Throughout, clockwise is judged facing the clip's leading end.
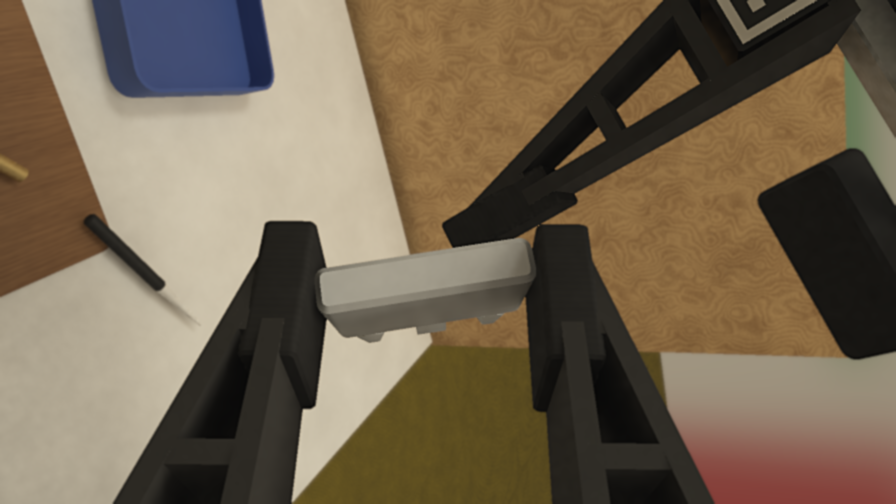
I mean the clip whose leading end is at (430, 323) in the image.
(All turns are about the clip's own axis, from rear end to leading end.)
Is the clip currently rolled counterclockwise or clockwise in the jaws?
Clockwise
